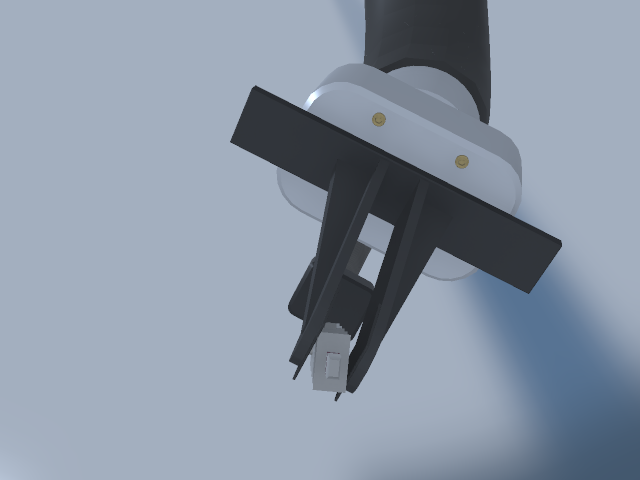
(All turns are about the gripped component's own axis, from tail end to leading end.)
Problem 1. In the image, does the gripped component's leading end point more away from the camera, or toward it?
toward
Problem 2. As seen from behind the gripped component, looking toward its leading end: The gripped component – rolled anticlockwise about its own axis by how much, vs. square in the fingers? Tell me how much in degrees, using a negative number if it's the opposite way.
-21
